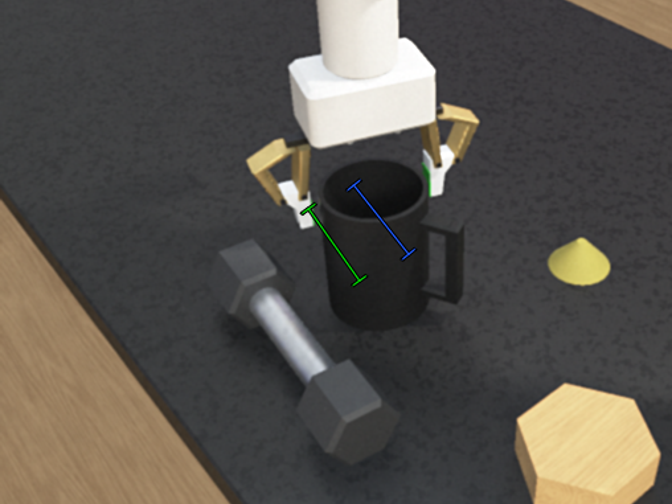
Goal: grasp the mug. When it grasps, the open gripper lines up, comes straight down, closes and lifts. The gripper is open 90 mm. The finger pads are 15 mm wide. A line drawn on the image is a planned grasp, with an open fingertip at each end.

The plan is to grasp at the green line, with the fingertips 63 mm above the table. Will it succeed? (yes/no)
no
